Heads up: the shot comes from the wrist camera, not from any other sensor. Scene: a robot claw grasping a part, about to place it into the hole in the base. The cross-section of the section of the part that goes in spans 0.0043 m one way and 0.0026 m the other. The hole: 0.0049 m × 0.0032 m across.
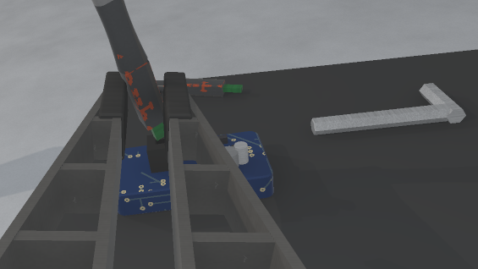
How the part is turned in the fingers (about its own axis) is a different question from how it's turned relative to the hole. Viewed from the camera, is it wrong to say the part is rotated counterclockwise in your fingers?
No
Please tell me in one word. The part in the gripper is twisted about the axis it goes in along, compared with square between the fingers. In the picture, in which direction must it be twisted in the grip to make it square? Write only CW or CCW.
CW
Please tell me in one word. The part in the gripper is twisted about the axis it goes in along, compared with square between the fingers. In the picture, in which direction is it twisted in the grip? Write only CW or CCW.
CCW
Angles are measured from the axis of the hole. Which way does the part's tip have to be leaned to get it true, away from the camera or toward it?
Toward
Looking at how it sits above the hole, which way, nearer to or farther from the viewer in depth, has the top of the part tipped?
Toward the viewer
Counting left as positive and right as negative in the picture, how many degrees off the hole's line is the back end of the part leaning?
6°
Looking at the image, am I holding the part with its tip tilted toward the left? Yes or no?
No
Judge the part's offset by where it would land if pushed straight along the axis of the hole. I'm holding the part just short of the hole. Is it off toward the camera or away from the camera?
It's off toward the camera.
